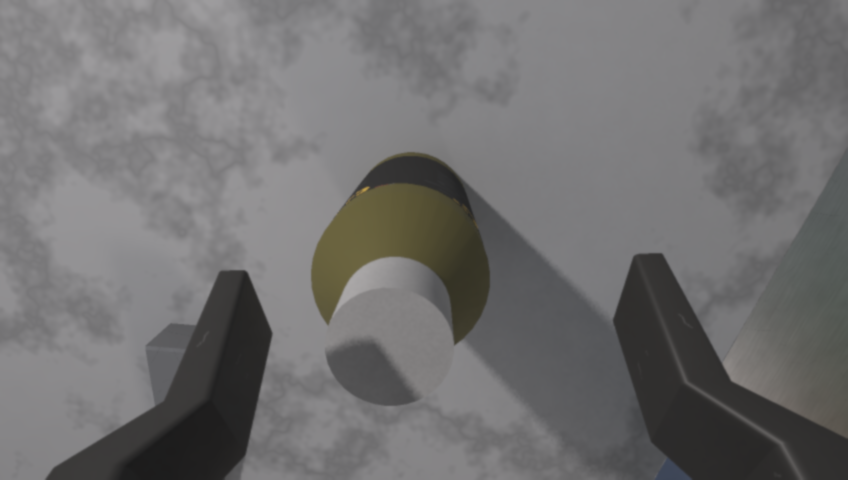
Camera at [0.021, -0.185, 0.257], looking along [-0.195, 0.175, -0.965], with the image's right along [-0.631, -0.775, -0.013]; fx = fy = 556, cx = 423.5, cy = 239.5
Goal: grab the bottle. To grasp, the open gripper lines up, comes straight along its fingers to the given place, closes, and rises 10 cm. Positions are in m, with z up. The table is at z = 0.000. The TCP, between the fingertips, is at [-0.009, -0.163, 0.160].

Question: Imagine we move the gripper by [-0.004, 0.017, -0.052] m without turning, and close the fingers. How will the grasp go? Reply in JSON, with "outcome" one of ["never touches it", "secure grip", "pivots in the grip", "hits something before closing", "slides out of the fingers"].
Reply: {"outcome": "secure grip"}

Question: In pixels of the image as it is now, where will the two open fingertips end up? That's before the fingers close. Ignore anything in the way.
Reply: [281, 283] and [517, 273]

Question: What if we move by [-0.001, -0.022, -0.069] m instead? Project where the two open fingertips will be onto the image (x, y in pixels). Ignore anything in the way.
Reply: [385, 176] and [610, 166]

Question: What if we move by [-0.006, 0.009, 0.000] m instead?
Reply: [251, 354] and [603, 342]

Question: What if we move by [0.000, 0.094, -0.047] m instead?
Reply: [80, 429] and [303, 422]
